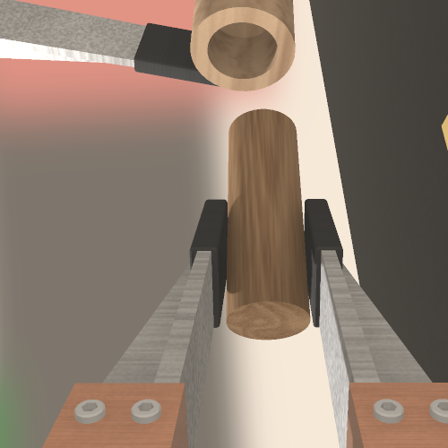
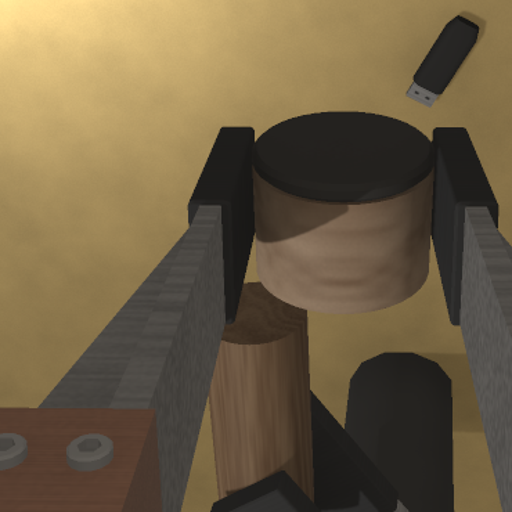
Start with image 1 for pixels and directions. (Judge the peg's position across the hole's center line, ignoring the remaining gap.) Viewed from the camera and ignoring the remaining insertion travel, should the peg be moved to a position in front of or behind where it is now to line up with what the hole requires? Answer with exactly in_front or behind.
in_front
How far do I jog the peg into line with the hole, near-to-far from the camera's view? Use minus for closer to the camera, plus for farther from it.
-21.1 mm
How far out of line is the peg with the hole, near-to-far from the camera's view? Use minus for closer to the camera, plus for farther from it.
+21.1 mm
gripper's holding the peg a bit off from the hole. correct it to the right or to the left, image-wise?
to the left
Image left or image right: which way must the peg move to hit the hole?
Image left
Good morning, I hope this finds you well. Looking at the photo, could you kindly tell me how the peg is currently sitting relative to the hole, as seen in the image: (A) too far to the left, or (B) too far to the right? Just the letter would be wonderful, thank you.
B
